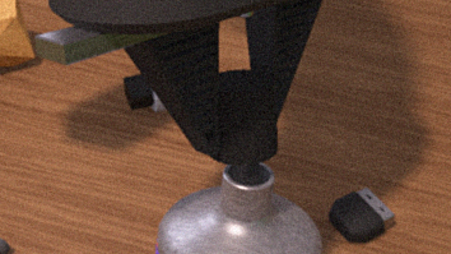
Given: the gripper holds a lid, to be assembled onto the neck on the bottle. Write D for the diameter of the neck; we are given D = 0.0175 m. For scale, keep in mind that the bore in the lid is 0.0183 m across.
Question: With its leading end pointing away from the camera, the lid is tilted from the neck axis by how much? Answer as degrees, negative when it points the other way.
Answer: -7.7

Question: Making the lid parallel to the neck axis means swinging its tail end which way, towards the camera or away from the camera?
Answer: Towards

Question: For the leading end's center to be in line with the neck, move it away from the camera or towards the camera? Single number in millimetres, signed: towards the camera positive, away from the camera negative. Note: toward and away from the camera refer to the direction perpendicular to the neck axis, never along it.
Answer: 2.3

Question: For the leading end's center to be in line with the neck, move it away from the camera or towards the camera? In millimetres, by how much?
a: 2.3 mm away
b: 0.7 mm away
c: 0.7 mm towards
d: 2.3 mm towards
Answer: d
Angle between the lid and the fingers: 0.0°
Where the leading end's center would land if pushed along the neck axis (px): (240, 168)

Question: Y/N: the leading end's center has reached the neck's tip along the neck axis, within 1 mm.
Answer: No
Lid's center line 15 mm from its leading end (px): (241, 108)
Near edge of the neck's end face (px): (247, 188)
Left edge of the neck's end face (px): (223, 170)

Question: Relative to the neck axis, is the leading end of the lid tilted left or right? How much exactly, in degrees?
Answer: 8.9° right

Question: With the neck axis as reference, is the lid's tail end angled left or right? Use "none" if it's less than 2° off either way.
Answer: Left
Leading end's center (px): (243, 150)
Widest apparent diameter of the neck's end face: 52 px
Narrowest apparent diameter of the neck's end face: 29 px
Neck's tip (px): (249, 173)
